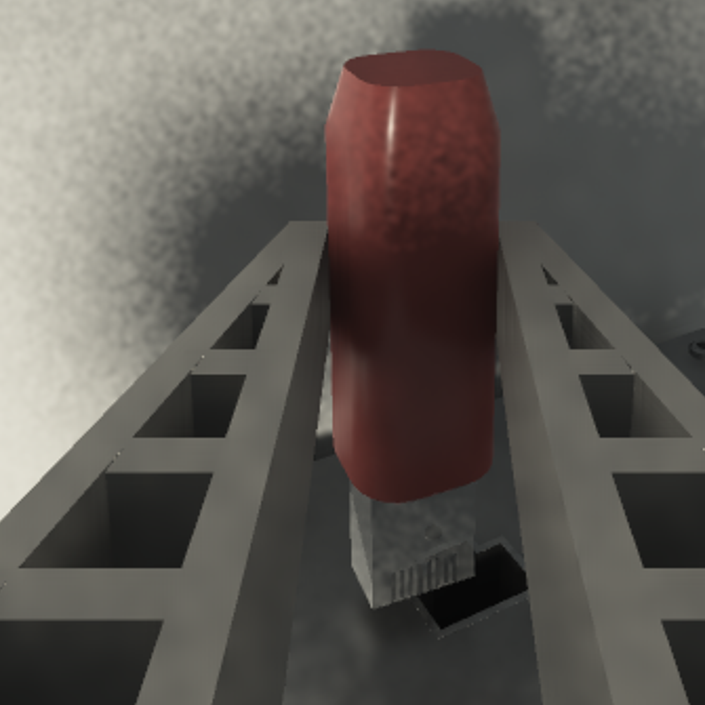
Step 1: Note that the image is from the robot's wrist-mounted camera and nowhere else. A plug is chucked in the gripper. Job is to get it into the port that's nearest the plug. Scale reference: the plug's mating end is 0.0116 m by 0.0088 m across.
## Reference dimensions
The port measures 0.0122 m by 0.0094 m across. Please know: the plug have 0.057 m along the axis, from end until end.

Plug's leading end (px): (412, 572)
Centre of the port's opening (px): (472, 584)
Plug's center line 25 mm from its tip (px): (412, 368)
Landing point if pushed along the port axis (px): (412, 591)
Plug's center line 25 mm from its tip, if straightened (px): (412, 368)
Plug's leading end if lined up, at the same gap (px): (472, 565)

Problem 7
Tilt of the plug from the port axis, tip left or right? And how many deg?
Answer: 0°

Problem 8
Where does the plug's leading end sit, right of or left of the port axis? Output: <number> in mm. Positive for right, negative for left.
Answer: -6.5

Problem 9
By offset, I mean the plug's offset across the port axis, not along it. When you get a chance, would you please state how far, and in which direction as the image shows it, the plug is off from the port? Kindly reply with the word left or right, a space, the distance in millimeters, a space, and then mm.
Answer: left 6.5 mm

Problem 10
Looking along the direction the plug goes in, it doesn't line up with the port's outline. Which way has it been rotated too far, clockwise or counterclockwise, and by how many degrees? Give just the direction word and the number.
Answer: clockwise 6

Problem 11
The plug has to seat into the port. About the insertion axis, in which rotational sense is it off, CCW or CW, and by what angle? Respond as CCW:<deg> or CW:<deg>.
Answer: CW:6

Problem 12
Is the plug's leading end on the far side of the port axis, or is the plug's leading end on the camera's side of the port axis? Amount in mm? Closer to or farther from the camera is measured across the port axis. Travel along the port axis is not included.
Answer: 1.2 mm to the camera's side

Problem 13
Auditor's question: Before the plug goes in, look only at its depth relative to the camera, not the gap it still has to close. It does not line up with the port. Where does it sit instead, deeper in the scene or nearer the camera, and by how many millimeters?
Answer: Nearer the camera, 1.2 mm
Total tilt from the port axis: 0°
